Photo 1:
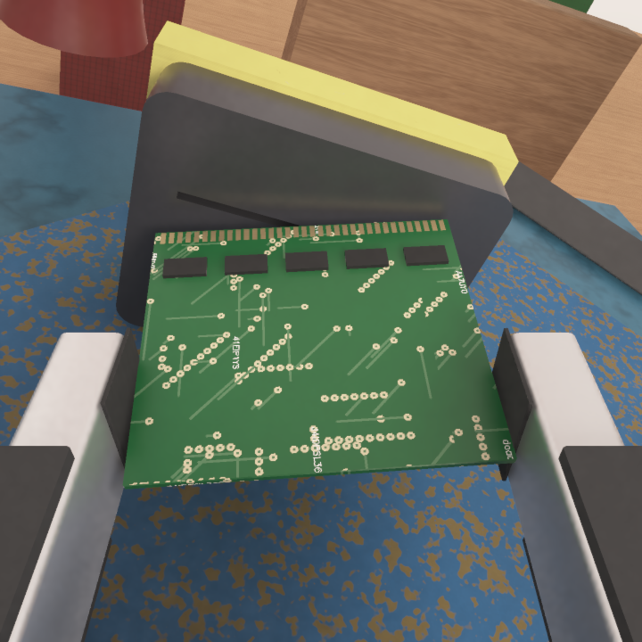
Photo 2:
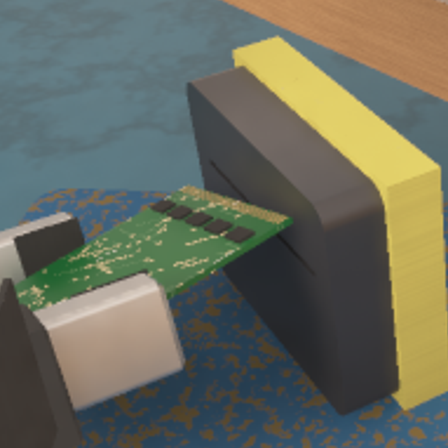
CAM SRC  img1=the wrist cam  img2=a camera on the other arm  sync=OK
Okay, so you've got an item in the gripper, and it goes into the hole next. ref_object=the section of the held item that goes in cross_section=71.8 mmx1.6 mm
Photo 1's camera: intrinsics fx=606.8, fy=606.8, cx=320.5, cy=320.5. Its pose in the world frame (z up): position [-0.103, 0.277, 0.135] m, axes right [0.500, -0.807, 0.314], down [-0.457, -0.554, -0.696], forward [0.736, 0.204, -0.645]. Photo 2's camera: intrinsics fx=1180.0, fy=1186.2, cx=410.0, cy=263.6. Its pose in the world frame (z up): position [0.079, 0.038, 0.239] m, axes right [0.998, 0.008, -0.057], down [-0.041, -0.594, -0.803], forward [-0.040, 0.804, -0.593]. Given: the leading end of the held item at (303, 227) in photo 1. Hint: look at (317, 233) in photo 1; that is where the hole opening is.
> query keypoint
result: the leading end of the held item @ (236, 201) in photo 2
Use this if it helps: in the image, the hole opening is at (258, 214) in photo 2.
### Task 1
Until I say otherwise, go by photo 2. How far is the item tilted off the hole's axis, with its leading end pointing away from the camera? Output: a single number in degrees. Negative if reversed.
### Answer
2
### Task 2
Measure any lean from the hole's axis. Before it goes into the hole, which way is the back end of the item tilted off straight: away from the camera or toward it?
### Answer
The back end is tilted 2° toward the camera.
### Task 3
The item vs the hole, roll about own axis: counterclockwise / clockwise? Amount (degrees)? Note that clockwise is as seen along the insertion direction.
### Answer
18 degrees counterclockwise
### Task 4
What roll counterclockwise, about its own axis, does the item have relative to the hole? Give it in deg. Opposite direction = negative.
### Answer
18
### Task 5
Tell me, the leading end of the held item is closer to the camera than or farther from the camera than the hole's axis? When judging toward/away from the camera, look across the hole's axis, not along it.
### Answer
Farther
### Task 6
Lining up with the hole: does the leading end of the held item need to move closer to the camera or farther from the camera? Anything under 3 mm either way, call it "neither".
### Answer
neither
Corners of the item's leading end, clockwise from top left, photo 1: (161, 232), (441, 218), (440, 223), (163, 236)
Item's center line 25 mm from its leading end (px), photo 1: (309, 306)
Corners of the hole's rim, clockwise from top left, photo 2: (210, 159), (313, 270), (314, 276), (211, 165)
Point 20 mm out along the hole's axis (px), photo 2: (194, 237)
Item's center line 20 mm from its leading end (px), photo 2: (178, 236)
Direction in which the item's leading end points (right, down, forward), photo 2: [0.77, -0.51, 0.39]
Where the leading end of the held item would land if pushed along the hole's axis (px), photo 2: (250, 196)
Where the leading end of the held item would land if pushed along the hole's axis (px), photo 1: (303, 218)
